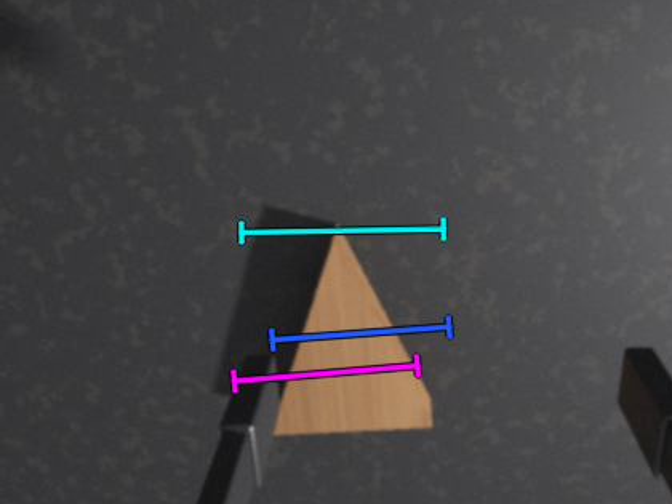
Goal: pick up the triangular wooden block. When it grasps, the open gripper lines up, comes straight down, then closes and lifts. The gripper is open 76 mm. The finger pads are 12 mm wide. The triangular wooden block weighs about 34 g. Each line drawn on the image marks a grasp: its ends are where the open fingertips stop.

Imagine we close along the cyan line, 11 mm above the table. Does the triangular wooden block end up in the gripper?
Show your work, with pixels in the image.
Open fingertips: (241, 232) and (443, 229)
Way in: clear.
The fingers overlap it by 9 mm from their tips.
Width at the pads: 3 mm
Once gripped, the pads press on it about 20° from head-on.
Weight: about 34 g
Center of mass: (347, 360), 55 mm horizontally from the middle of where it's gripped
The pads can hold that.
Answer: Yes.
